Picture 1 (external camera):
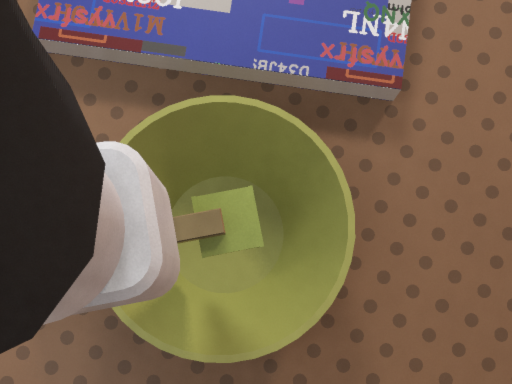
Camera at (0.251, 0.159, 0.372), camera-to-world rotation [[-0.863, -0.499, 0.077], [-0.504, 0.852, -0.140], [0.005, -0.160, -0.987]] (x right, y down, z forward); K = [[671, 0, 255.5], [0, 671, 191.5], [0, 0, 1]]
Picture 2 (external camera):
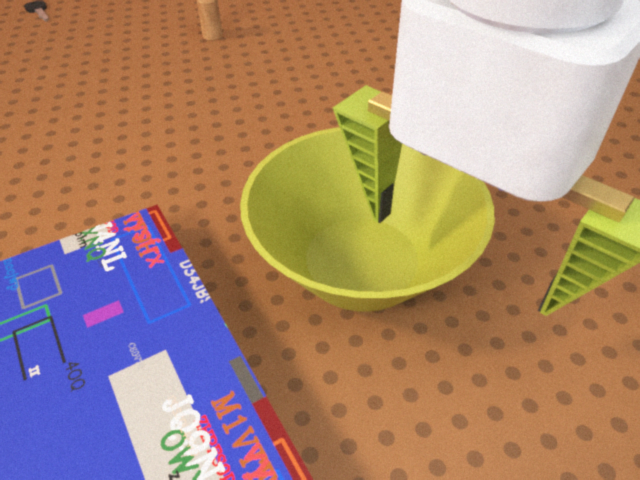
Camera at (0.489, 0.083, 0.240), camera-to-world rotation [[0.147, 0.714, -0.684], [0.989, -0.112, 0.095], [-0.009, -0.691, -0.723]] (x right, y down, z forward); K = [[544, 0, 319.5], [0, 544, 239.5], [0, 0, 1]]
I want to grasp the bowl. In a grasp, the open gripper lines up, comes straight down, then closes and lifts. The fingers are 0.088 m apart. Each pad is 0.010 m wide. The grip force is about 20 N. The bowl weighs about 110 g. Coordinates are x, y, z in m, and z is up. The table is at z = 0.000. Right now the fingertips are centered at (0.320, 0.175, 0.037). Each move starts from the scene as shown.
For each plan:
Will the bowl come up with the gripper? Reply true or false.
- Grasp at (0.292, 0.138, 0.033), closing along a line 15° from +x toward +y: false
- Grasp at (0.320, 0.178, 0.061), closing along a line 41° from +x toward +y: false
